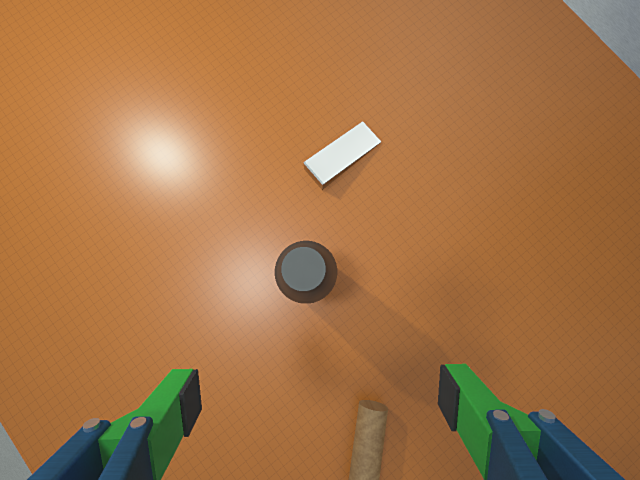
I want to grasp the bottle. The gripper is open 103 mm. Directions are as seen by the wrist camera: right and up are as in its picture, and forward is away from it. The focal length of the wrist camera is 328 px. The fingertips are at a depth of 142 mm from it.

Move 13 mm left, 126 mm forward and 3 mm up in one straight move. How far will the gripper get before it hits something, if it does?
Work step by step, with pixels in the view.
Path of the gripper's tip: (319, 386) to (303, 314)
Height above the table: 202 mm to 78 mm
Nothing is in the way.
Answer: All the way
